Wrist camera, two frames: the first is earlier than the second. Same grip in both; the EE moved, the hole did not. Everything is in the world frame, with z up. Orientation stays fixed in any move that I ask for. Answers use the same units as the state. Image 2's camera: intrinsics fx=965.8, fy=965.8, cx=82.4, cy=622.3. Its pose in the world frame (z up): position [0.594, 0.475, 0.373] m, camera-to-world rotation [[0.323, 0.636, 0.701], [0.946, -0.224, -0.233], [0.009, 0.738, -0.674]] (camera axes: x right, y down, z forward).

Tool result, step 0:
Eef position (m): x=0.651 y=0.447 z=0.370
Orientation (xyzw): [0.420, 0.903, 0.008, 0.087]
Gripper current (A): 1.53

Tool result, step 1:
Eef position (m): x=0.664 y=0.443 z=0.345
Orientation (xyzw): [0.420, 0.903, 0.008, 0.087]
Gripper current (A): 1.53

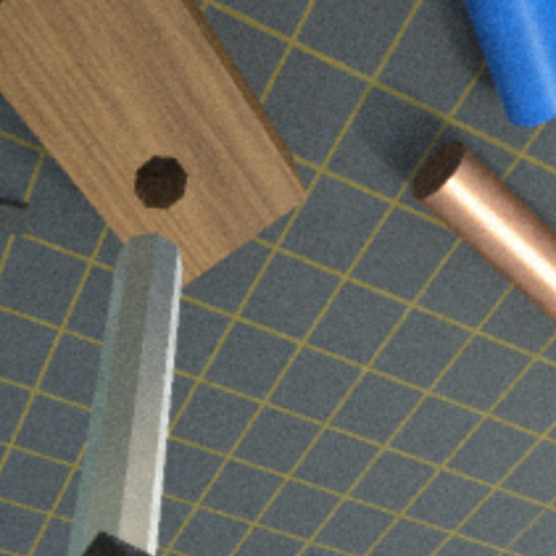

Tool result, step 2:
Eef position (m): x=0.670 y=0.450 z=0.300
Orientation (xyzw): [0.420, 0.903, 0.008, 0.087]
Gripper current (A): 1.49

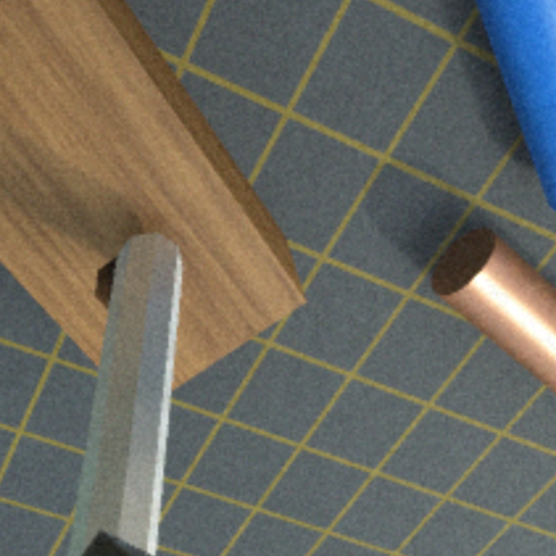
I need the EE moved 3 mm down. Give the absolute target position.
x=0.670 y=0.450 z=0.297
